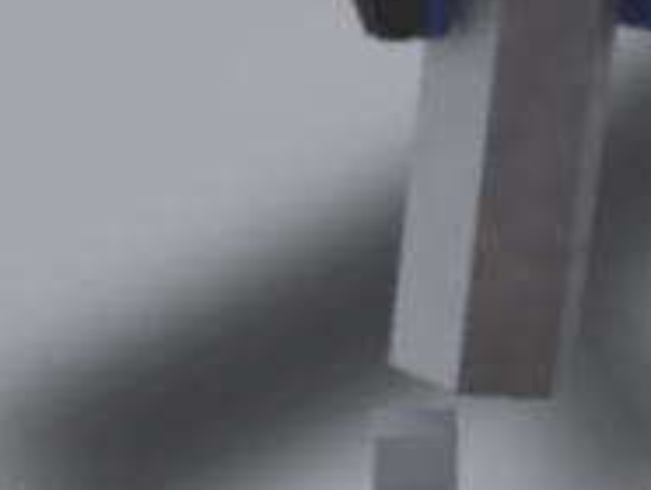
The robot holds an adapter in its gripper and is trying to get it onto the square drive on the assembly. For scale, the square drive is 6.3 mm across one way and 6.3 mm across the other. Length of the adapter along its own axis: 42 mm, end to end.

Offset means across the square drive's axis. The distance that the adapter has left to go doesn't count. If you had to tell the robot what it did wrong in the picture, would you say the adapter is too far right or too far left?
I'd say it's too far right.
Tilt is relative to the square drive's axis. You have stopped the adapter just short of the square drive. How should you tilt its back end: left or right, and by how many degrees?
Left, 7°
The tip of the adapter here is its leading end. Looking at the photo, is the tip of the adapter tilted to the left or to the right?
To the left.
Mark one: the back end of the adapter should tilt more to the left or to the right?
left
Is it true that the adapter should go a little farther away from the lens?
No
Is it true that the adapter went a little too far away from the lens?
Yes
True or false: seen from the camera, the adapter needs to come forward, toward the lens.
True
